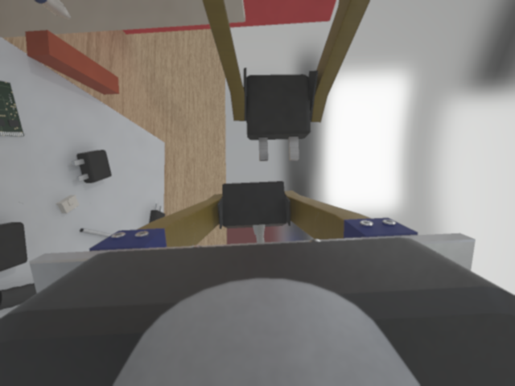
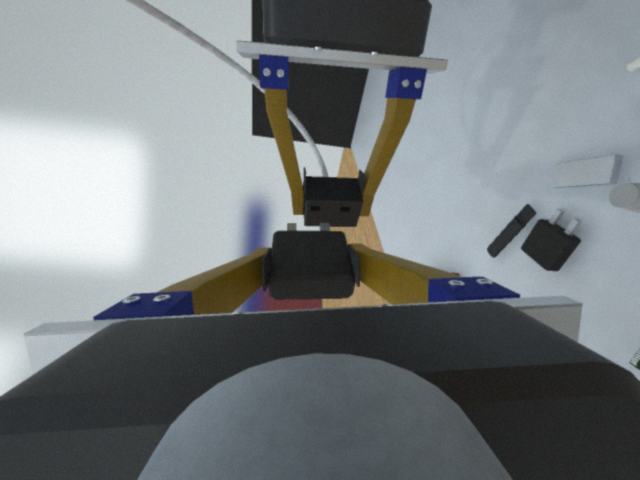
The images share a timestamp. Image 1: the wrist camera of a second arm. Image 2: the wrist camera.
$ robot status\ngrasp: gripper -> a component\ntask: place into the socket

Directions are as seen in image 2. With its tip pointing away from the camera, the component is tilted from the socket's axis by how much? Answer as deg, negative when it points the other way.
11

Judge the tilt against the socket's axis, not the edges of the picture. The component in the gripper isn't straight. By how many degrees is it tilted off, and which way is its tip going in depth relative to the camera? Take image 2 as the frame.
11°, tip away from the camera

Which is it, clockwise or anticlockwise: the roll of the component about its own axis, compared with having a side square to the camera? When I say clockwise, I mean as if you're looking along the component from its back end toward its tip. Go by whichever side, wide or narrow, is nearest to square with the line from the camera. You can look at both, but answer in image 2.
Clockwise

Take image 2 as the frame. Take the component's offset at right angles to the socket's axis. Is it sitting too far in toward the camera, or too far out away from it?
Too far in toward the camera

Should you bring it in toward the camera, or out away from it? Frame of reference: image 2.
Out away from it

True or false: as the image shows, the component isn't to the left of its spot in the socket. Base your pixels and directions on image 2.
False

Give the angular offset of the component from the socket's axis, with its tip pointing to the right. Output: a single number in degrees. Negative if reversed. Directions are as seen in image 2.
-1

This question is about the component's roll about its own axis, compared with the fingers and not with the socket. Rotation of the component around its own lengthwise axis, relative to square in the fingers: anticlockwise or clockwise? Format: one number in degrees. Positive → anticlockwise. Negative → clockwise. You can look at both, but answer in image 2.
-4

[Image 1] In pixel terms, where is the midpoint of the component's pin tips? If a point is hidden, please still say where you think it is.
[279, 160]

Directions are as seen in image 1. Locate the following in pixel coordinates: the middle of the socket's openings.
[256, 184]

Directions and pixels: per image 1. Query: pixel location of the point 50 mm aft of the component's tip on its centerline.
[276, 91]

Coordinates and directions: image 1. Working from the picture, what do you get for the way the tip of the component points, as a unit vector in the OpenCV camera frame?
[0.04, 1.00, -0.02]

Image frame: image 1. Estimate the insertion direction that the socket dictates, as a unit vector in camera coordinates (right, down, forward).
[0.05, 0.98, -0.21]

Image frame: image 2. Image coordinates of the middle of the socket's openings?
[330, 208]

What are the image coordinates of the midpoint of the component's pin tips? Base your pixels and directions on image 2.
[308, 225]

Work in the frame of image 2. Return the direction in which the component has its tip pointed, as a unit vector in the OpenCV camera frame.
[-0.07, -0.62, 0.78]

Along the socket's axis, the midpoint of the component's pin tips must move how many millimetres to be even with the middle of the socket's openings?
17 mm

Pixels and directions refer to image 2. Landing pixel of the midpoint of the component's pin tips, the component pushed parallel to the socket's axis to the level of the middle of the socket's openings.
[307, 208]

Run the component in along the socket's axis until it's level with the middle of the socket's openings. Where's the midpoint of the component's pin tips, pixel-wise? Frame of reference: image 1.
[280, 183]
